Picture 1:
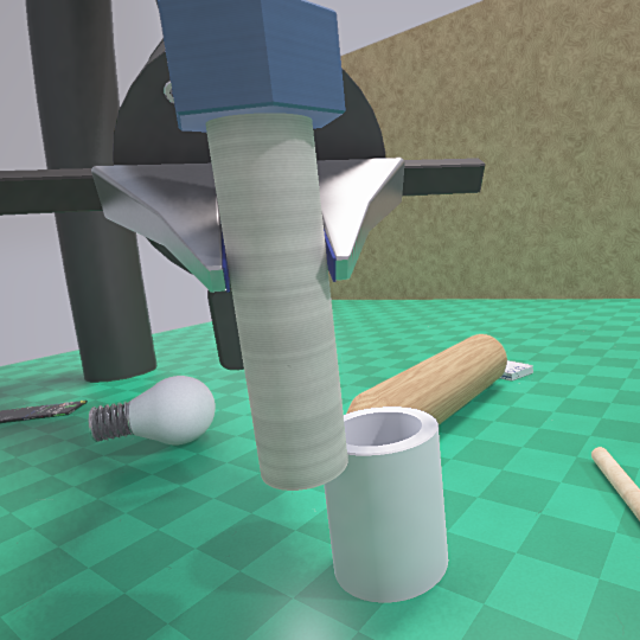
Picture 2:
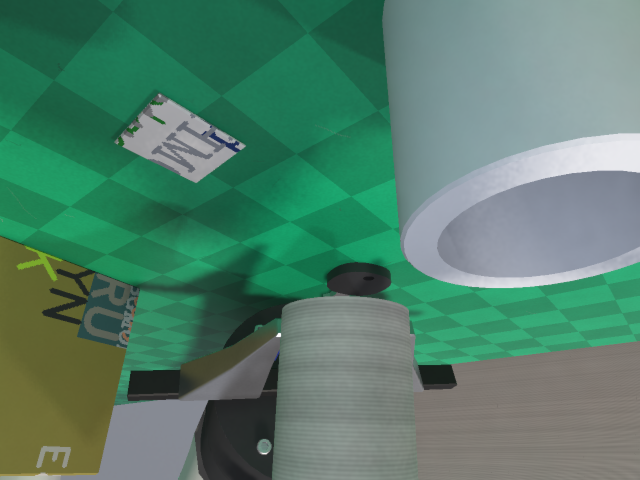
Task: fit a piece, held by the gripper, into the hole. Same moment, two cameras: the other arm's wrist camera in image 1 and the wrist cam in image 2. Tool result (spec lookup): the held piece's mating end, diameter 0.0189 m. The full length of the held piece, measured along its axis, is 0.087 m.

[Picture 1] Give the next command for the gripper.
Tilt the piece's tail end 5.2° away from the camera, pivoting on its tip. Shift the piece 18 mm right and 23 mm away from the camera. Then push it straight in.
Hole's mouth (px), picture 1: (378, 427)
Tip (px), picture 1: (305, 464)
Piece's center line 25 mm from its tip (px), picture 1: (290, 357)
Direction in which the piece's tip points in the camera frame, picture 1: [0.07, 0.97, 0.25]
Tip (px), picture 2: (344, 312)
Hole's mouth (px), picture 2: (547, 236)
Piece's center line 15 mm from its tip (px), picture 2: (344, 420)
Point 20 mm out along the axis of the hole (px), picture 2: (599, 431)
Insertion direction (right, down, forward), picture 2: [0.02, -0.89, 0.46]
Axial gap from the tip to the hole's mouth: 3 mm
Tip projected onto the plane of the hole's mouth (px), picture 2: (344, 295)
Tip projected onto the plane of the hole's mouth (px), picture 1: (306, 476)
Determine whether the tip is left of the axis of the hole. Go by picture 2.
Yes
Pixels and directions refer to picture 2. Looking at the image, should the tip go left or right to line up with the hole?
Right
